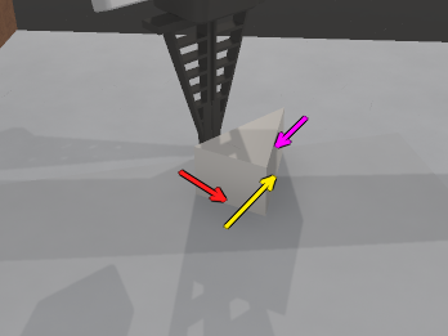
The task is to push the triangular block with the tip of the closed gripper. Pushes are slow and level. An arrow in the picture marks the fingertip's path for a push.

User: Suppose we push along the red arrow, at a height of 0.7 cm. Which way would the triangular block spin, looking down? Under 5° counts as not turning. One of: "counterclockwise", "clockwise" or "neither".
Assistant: counterclockwise

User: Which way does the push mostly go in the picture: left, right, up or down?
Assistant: right

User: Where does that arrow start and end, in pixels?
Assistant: From (181, 172) to (223, 199)
